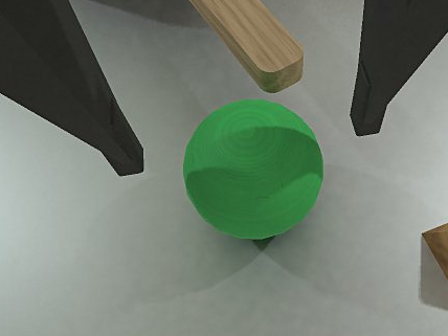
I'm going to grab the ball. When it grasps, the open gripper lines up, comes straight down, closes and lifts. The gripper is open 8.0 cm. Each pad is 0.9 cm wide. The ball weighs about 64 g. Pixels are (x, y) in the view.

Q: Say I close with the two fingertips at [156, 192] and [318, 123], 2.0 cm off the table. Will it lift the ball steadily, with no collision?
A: Yes.
